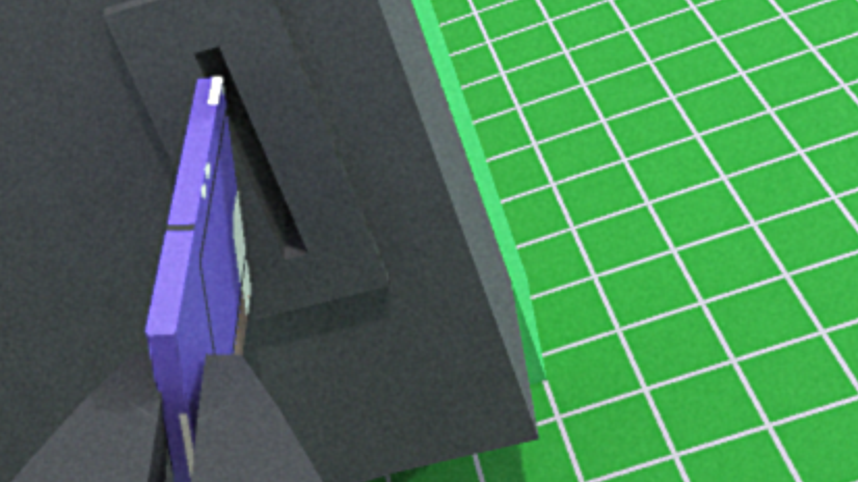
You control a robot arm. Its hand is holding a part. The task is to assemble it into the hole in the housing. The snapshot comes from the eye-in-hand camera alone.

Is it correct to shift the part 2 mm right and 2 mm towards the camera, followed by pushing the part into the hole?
Not yet. Swing the part's rear end 2.6° right, pivoting on its leading end. Twist it 14.0° counterclockwise, as seen from its rear end. Then make that move, and push it straight in.
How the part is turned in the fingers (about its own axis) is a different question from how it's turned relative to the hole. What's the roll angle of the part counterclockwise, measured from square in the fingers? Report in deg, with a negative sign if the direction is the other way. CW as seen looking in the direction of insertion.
6.4
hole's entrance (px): x=253, y=157
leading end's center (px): x=225, y=186
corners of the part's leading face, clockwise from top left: x=198, y=77, x=221, y=76, x=250, y=287, x=229, y=287
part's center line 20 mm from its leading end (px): x=201, y=340
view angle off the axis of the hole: 35.3°
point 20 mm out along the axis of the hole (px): x=244, y=302
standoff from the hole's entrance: 2 mm
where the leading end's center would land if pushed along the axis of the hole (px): x=226, y=176
